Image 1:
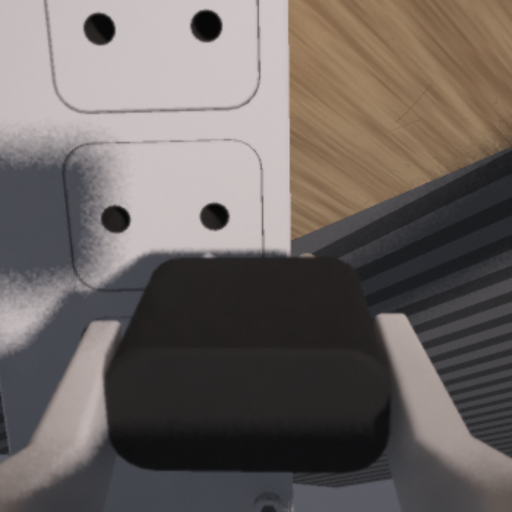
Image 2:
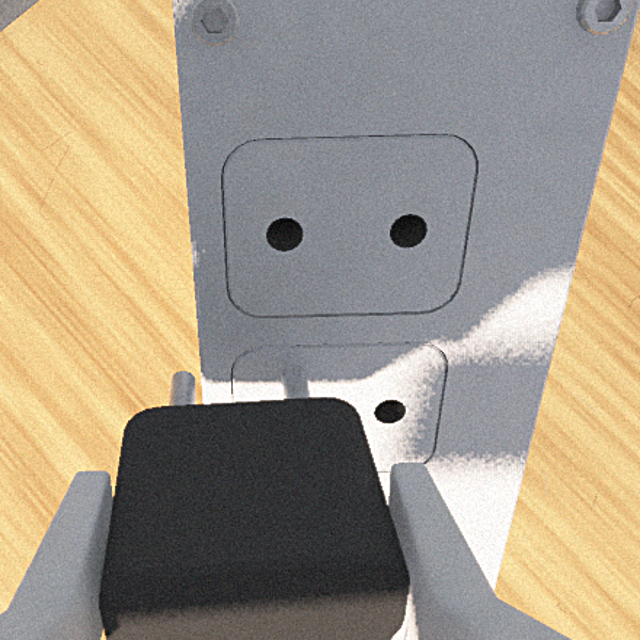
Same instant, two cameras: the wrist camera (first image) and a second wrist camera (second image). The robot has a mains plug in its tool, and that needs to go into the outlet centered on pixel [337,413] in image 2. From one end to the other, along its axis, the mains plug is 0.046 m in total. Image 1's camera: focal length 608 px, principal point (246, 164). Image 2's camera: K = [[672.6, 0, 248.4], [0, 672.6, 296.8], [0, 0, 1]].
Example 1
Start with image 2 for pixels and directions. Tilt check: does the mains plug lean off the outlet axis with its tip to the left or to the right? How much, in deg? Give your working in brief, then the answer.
Tip at (238, 376)
30 mm back along its center line: (248, 511)
If it were straight, that would be at (237, 512)
The difference has a component of 11.5 px to the right
At about 7.43 px/mm, that's 11.5 / 7.43 = 1.5 mm
Its rear end leans asin(1.5 / 30) = 3° that way, so its tip points to the left
Answer: 3 degrees left
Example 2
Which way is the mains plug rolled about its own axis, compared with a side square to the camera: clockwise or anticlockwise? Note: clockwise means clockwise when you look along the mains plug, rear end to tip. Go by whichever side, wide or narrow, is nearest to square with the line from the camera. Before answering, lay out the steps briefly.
Across its tip, its midline runs from (171, 380) to (305, 372)
Square to the camera, that would run from (171, 381) to (305, 370)
So it's rolled about 2° clockwise
Answer: clockwise
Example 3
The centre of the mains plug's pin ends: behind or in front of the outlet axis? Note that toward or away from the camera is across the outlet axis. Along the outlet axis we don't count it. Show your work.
Image 2: tip at (238, 376), outlet at (337, 413)
Image 1: tip at (257, 262), outlet at (165, 218)
Let g be the gap along the axis, d the offset away from image 2's camera, and s the offset to the right in image 2
s ≈ -16.7 mm
In image 2 it looks -8.9 mm out along the axis: 0.66 g + 0.75 d + 0.08 s = -8.9
In image 1 it looks 2.0 mm out along the axis: 0.36 g - 0.83 d + 0.43 s = 2.0
Solving: g = 0.7 mm, d = -10.7 mm
Answer: in front
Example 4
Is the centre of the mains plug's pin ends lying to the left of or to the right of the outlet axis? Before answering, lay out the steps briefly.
Tip at (238, 376), outlet at (337, 413)
Gap along the axis ≈ 0.7 mm
Pushed straight in, it lands at (238, 373)
Its miss has a component of 94.6 px to the left
Scale that way ≈ 5.65 px/mm
Offset = 94.6 / 5.65 = 16.7 mm
Answer: left
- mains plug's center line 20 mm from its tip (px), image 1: (253, 313)
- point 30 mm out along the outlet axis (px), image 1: (138, 288)
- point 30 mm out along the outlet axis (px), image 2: (362, 551)
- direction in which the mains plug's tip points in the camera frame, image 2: [-0.06, -0.50, 0.86]
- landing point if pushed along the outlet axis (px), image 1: (257, 261)
